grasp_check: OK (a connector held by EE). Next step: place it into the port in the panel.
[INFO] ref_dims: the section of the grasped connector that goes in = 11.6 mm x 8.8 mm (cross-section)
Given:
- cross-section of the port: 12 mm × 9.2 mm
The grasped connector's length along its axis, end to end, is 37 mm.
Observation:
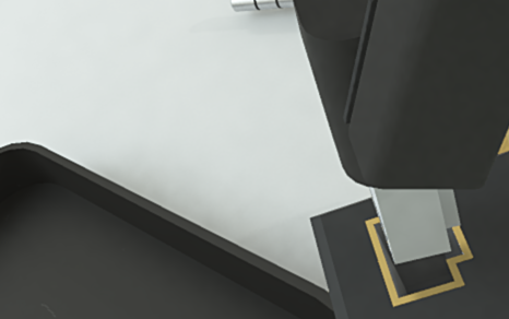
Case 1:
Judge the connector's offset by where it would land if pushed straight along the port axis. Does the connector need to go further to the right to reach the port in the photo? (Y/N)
N

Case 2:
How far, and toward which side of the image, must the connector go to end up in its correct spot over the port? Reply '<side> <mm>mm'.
left 1.2mm

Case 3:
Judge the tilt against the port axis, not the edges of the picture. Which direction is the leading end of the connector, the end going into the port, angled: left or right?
left
